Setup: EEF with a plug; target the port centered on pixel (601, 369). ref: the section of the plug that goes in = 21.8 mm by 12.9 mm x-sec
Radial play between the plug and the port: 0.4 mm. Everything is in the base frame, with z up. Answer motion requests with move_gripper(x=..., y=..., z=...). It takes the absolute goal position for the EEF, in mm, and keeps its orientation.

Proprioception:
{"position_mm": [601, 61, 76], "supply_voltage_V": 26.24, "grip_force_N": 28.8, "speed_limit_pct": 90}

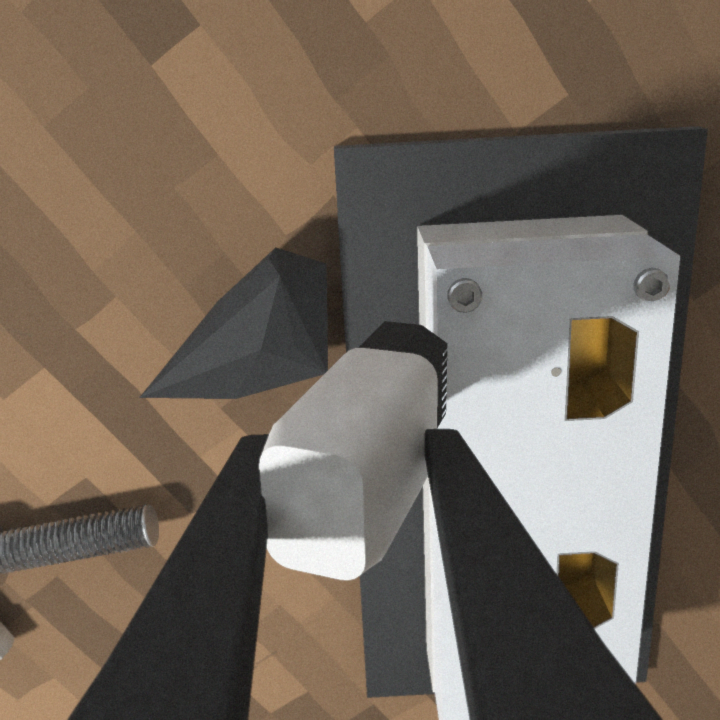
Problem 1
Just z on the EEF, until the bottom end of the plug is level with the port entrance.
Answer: move_gripper(x=601, y=61, z=70)
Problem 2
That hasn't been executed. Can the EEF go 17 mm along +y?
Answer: move_gripper(x=601, y=78, z=76)
